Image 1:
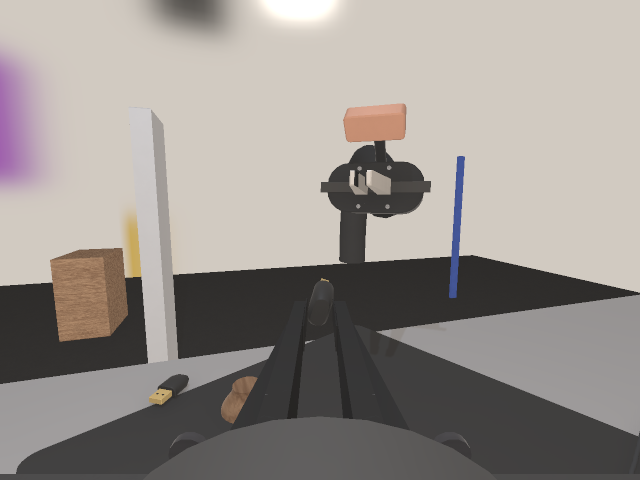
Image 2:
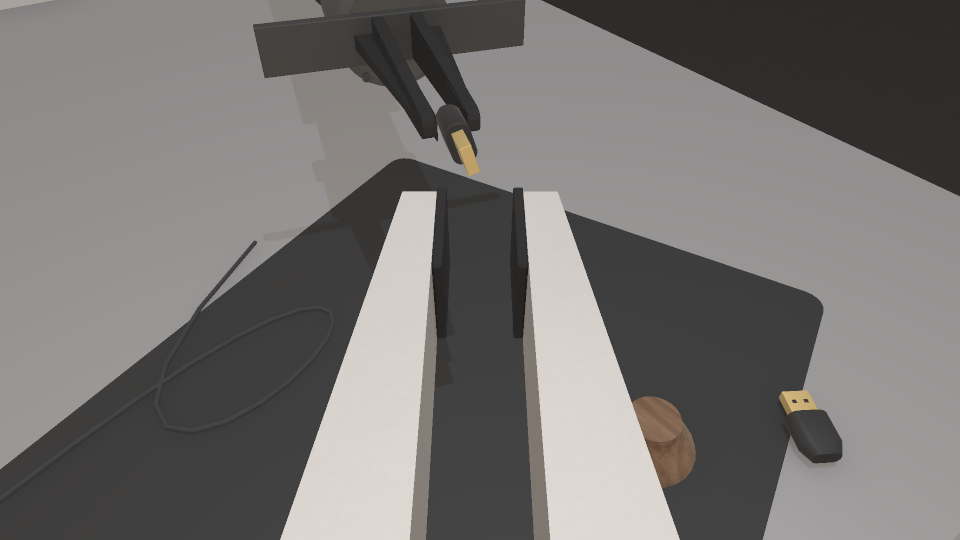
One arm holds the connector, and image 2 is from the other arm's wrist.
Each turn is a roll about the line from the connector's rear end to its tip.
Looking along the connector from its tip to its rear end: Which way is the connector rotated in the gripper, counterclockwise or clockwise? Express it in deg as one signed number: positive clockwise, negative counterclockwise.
-17
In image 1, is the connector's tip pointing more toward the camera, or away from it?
away
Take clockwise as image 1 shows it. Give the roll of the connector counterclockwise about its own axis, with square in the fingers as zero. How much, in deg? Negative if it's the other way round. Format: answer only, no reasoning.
-17
